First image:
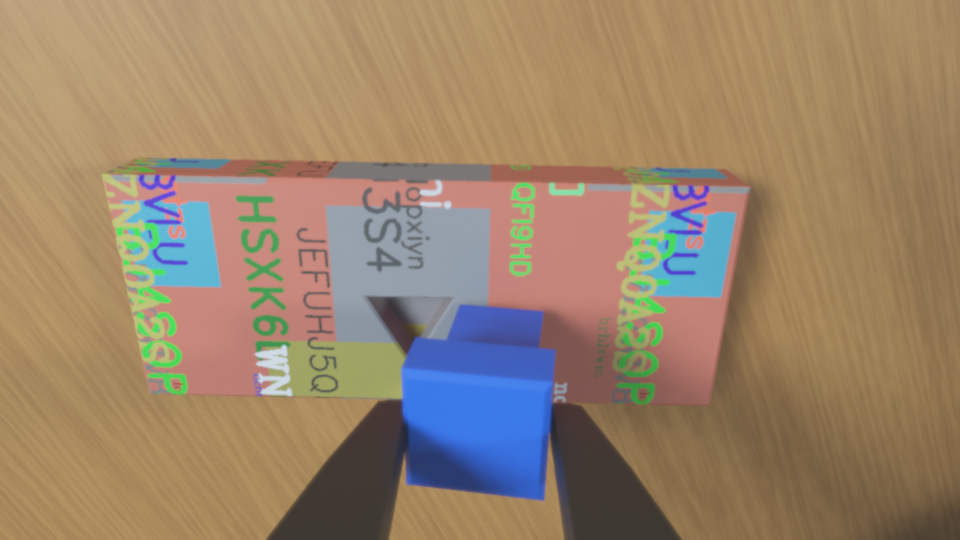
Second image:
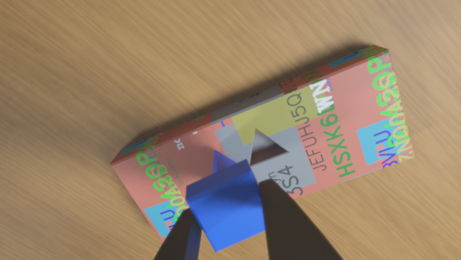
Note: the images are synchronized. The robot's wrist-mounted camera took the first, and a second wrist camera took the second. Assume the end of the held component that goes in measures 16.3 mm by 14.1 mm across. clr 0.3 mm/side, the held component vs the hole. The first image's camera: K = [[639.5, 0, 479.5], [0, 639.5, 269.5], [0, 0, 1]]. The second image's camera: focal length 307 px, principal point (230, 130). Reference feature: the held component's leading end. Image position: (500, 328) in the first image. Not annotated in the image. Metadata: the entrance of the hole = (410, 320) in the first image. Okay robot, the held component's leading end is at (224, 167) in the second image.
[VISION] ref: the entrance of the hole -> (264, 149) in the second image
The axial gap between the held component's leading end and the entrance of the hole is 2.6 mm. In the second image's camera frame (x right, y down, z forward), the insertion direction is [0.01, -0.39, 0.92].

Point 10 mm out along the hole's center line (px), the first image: (404, 345)
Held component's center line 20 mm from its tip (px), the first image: (486, 387)
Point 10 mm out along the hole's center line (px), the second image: (266, 161)
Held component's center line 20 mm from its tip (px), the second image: (228, 192)
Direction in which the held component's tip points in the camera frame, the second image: [-0.10, -0.31, 0.94]
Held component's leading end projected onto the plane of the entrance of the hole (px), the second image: (224, 164)
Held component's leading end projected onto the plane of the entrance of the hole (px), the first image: (500, 322)

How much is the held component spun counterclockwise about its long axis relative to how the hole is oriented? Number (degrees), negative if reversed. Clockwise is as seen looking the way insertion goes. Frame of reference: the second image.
0.0

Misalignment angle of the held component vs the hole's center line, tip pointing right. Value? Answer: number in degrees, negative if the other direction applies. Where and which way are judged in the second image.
-6.7

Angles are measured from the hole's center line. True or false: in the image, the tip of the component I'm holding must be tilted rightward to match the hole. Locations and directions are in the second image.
True

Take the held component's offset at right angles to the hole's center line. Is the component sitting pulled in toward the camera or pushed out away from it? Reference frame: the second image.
Pushed out away from the camera, 6.1 mm.

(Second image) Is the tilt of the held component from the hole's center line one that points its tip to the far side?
Yes

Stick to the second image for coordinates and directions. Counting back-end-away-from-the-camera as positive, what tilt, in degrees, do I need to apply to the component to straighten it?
4.1 degrees
